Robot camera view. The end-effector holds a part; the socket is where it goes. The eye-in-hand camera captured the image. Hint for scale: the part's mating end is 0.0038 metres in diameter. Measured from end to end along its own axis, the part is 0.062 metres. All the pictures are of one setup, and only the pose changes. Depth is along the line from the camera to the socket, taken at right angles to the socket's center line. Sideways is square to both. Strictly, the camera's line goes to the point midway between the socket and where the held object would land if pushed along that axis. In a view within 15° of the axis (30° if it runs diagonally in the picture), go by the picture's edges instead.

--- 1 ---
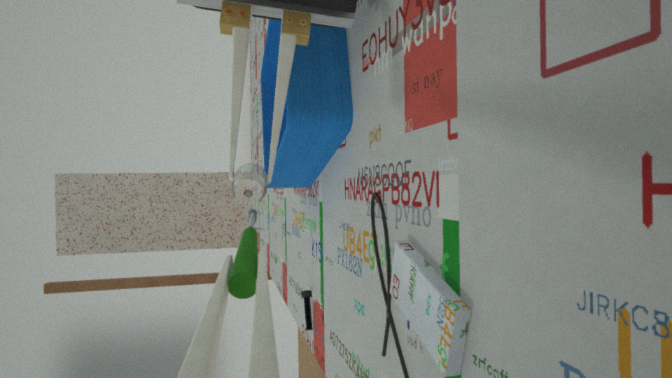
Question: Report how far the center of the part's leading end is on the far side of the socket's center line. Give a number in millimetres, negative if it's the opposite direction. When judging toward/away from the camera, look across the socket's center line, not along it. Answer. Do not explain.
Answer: -0.8
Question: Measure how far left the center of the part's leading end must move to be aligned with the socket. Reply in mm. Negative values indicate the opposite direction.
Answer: 3.7
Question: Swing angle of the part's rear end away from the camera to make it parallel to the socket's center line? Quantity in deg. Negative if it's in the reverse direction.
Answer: 1
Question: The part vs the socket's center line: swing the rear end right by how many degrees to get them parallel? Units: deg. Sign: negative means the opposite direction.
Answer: 0
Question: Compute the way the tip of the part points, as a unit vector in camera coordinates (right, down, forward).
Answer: [-0.12, -0.34, 0.93]

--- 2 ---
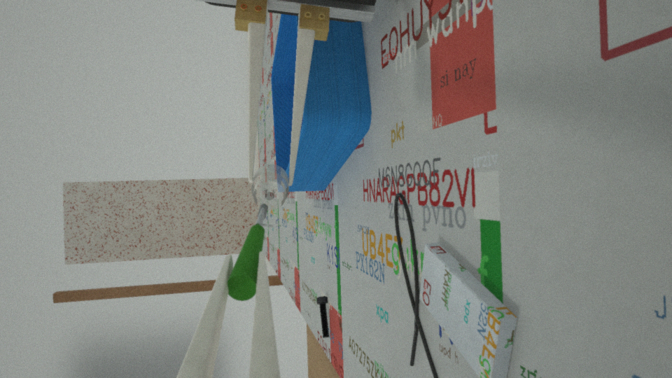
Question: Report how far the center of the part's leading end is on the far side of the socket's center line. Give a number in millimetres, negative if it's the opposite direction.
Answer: 1.4
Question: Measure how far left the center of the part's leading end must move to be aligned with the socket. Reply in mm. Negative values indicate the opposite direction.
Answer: -2.1
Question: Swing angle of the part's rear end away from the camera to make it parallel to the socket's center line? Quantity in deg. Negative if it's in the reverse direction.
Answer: -4
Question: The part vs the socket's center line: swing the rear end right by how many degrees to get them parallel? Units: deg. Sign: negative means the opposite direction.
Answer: 4
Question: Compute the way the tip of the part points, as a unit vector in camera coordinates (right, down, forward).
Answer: [-0.02, -0.39, 0.92]

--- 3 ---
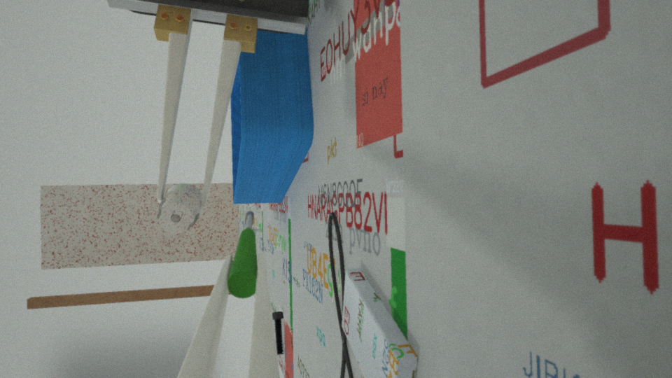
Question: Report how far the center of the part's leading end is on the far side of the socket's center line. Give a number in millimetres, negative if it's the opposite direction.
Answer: -11.9
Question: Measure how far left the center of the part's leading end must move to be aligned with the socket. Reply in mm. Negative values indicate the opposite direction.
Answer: 30.7
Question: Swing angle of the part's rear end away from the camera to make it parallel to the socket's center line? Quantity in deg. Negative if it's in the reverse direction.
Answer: 1
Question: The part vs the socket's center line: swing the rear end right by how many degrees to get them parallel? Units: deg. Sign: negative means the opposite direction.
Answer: 0
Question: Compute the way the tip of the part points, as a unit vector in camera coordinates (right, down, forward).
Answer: [-0.14, -0.32, 0.94]

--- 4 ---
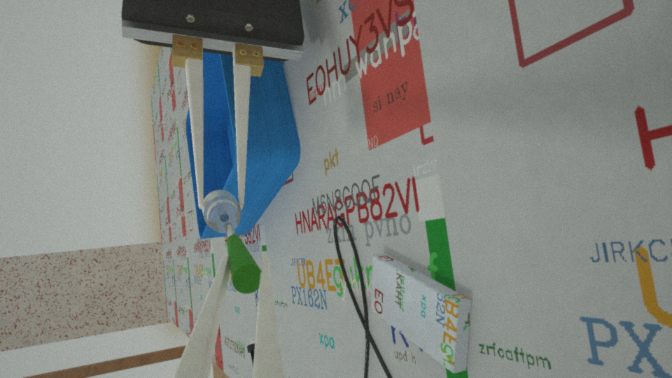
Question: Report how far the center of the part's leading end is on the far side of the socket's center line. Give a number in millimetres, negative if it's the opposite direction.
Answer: -0.1
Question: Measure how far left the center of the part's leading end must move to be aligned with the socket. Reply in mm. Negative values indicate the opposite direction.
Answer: 0.0
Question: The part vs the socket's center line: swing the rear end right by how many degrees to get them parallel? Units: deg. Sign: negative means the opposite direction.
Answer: 0
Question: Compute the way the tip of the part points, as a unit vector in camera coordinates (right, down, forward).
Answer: [-0.33, -0.21, 0.92]

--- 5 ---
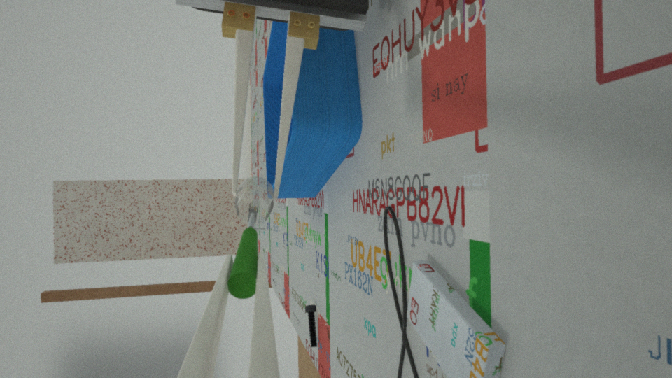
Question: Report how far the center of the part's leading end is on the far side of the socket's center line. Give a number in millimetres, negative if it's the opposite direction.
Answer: 0.0
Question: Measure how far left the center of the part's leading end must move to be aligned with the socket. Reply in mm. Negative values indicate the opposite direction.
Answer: 0.0
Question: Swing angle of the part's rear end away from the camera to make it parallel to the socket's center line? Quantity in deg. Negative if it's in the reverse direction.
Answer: 0
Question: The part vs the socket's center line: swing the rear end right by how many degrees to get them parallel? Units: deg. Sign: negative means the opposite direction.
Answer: 0
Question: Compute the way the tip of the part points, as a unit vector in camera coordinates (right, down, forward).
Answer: [-0.12, -0.34, 0.93]

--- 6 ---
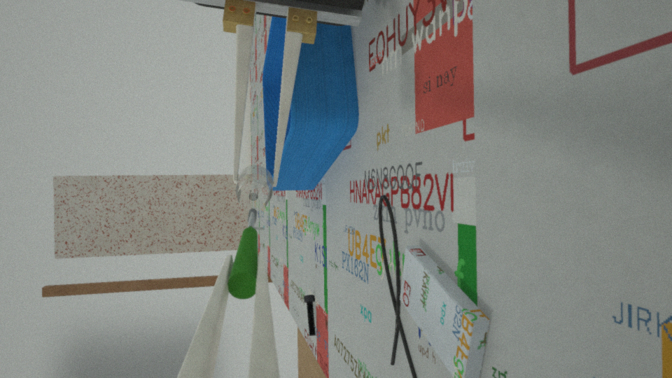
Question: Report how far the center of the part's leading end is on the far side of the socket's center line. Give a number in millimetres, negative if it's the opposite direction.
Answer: 1.4
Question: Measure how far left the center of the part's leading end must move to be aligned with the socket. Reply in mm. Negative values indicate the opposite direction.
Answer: 0.8
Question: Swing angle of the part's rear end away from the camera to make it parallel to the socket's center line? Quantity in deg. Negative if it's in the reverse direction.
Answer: 0
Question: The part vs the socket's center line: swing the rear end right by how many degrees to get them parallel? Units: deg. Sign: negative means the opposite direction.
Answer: 0
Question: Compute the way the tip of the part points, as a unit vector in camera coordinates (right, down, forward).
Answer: [-0.12, -0.34, 0.93]

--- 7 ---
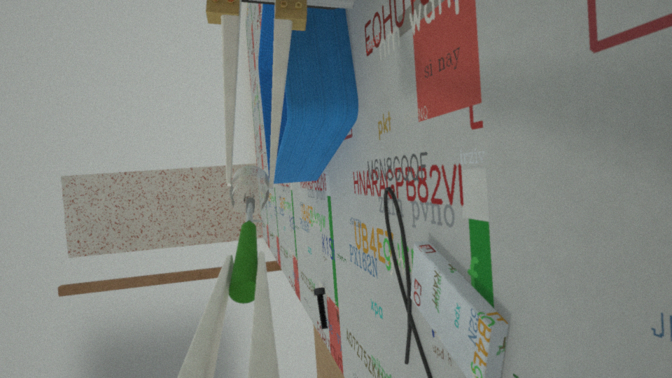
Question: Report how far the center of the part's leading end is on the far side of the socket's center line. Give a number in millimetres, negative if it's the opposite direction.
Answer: -0.8
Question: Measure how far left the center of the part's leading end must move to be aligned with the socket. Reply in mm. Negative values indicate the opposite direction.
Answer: 1.1
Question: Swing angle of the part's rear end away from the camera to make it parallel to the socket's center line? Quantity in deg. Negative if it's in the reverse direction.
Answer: -6
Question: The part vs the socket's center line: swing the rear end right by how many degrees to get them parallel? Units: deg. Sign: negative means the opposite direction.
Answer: -1
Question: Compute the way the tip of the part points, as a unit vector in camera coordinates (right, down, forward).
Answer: [-0.13, -0.46, 0.88]

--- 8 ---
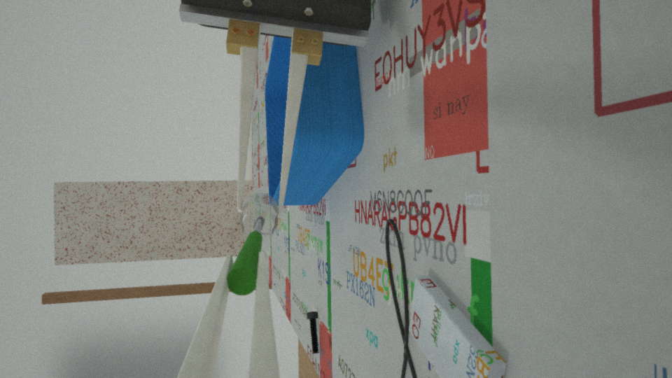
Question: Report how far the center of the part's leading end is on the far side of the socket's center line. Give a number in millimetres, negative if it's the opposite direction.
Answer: -5.4
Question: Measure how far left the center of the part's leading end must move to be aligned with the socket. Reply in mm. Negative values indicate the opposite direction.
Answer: 0.7
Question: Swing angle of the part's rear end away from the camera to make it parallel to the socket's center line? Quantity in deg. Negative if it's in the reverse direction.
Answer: 4
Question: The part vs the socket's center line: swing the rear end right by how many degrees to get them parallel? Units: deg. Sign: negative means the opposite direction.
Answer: 4
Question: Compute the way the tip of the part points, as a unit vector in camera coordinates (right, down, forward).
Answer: [-0.06, -0.26, 0.96]
